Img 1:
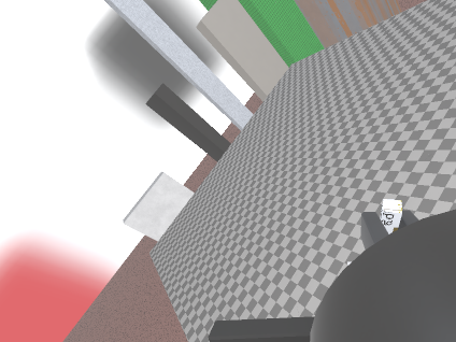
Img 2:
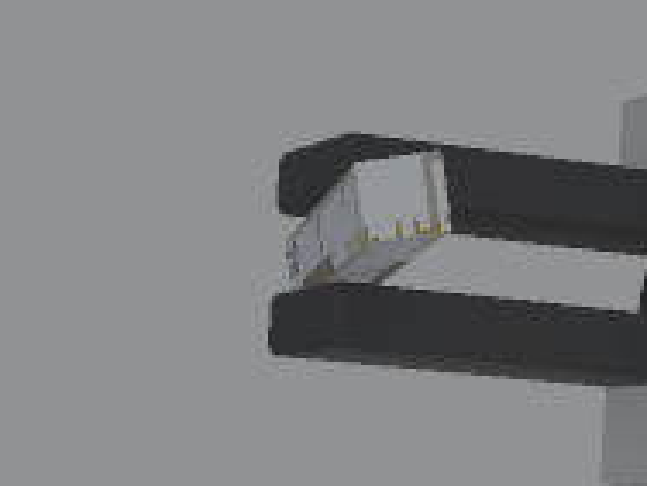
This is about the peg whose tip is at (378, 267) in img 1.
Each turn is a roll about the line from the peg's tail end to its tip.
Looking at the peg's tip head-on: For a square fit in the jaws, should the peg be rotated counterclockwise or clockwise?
Clockwise
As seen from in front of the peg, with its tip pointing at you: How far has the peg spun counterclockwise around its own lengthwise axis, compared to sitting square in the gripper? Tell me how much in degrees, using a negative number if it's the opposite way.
10
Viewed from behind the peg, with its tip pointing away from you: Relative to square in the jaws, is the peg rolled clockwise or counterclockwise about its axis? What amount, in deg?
Clockwise, 10 degrees
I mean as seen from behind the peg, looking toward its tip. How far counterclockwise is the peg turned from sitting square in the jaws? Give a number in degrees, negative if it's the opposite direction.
-10
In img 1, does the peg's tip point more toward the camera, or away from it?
Away
